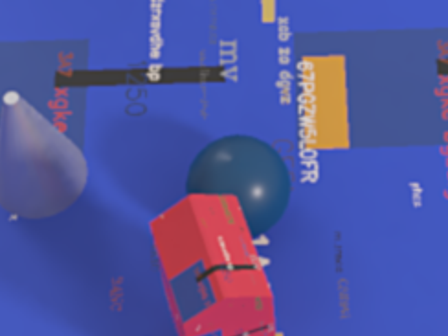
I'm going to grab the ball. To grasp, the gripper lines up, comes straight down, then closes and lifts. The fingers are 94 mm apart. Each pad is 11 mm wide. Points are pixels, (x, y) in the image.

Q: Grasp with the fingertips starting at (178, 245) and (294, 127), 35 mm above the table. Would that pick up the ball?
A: Yes
